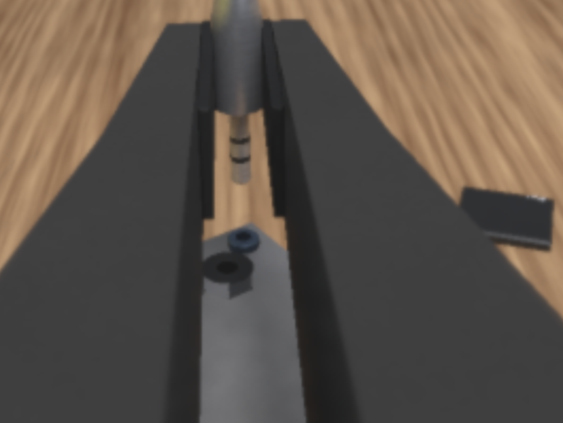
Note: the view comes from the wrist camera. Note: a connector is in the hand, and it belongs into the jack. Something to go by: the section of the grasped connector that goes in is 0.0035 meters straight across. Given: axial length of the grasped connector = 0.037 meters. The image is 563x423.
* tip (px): (241, 180)
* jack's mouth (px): (227, 267)
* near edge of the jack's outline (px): (227, 274)
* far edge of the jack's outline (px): (227, 261)
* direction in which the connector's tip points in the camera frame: [0.03, 0.95, 0.31]
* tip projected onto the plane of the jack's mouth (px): (243, 266)
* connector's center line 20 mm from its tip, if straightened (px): (238, 73)
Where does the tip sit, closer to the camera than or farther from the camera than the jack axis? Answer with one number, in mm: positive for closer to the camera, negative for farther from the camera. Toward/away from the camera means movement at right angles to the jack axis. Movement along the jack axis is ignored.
-0.3
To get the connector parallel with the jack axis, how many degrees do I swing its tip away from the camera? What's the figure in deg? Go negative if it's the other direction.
3
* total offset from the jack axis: 2.9 mm
